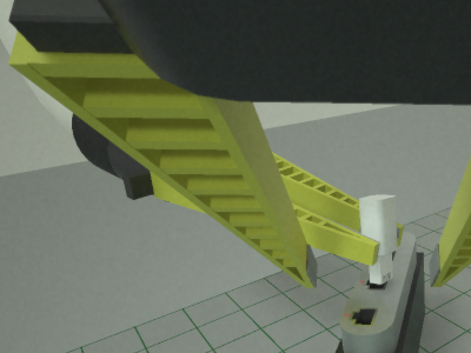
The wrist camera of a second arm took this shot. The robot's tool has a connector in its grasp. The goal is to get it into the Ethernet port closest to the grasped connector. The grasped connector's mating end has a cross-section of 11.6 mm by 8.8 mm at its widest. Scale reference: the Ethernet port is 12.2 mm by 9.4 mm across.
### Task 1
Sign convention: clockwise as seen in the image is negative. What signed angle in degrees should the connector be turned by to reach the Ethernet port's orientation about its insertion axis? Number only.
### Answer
21
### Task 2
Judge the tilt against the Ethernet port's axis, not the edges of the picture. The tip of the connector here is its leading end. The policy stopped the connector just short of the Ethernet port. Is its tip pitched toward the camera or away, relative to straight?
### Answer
Its tip is pitched toward the camera.
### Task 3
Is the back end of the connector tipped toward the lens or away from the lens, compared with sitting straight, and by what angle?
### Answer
Away from the lens, 11°
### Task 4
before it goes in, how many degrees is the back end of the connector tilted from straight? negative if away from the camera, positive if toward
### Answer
-11°
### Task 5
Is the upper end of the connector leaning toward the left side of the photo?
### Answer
No
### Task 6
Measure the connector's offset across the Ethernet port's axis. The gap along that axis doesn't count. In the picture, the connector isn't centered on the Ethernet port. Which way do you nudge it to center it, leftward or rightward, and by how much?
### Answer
Leftward, 1.9 mm
